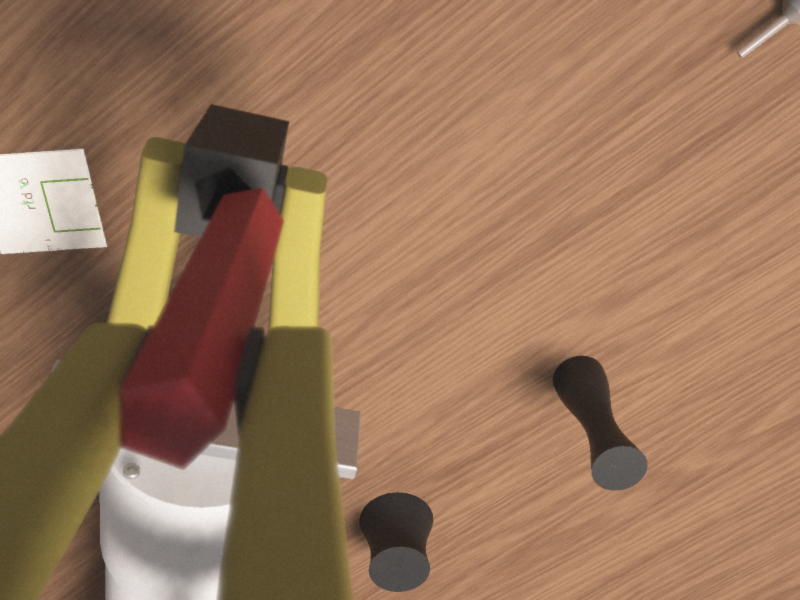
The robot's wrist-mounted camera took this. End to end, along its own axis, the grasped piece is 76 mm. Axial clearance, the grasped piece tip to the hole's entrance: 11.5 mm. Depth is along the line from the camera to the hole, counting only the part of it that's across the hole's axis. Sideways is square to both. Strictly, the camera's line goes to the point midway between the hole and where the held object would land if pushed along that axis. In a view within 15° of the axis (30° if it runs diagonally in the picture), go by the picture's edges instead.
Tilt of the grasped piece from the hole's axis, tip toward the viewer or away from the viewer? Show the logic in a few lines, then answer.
If it were straight, the grasped piece would be seen about 23° from end-on
It's seen about 21° from end-on
Its back end leans 23 - 21 = 2° toward the viewer, so its tip points away from the viewer
So: Away

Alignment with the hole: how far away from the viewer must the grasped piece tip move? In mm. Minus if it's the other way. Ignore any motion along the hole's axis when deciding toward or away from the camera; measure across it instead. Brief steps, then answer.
Tip at [250, 215], hole at [224, 198]
Gap along the axis ≈ 11.5 mm
Pushed straight in, it lands at [257, 195]
Its miss has a component of 14.4 px toward the viewer
Scale that way ≈ 4.23 px/mm
Offset = 14.4 / 4.23 = 3.4 mm
So: 3.4

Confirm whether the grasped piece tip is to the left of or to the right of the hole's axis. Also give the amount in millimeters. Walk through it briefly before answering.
Tip at [250, 215], hole at [224, 198]
Gap along the axis ≈ 11.5 mm
Pushed straight in, it lands at [257, 195]
Its miss has a component of 29.6 px to the right
Scale that way ≈ 4.68 px/mm
Offset = 29.6 / 4.68 = 6.3 mm
So: 6.3 mm right

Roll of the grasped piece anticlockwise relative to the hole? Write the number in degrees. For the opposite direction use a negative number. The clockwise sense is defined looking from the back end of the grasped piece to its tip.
-12

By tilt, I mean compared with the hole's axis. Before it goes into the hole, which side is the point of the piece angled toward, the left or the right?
It's angled toward the right.

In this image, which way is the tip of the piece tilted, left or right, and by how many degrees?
Right, 2 degrees

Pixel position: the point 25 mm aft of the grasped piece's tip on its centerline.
[232, 262]

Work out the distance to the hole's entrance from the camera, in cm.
17.9 cm

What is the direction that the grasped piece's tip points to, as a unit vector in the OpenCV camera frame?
[-0.02, -0.42, 0.91]

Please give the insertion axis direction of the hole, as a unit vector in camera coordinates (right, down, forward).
[-0.03, -0.47, 0.88]

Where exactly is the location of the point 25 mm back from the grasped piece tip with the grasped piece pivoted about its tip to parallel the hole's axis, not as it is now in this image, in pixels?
[234, 268]

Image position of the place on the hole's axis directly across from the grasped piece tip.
[216, 219]
